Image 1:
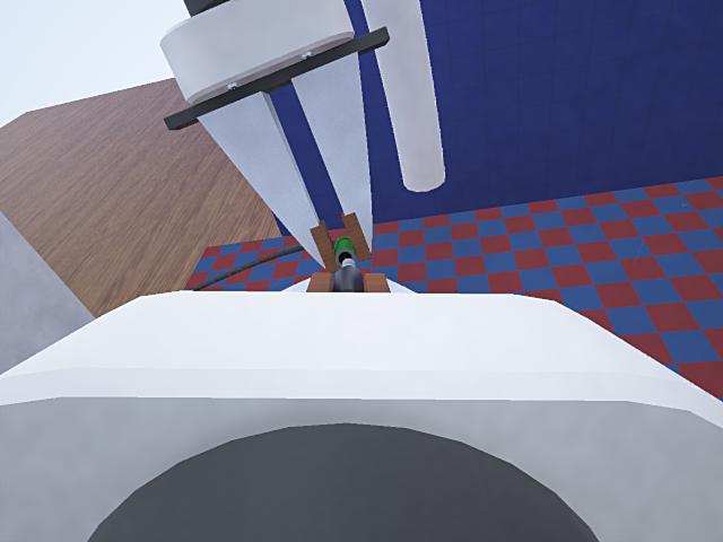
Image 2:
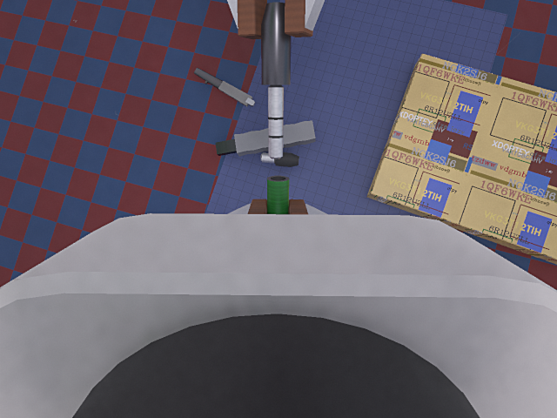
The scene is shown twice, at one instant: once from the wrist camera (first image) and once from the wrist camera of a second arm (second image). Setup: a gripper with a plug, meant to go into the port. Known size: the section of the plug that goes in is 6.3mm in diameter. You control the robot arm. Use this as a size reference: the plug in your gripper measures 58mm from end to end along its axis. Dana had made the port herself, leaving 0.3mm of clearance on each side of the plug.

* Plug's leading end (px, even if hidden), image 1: (348, 264)
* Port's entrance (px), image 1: (345, 258)
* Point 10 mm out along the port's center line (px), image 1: (345, 262)
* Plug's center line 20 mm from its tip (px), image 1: (348, 274)
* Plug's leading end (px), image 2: (275, 158)
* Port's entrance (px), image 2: (278, 178)
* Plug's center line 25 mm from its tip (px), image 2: (275, 97)
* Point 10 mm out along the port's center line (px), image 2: (278, 156)
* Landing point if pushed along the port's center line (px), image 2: (275, 177)
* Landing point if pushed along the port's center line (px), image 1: (348, 260)
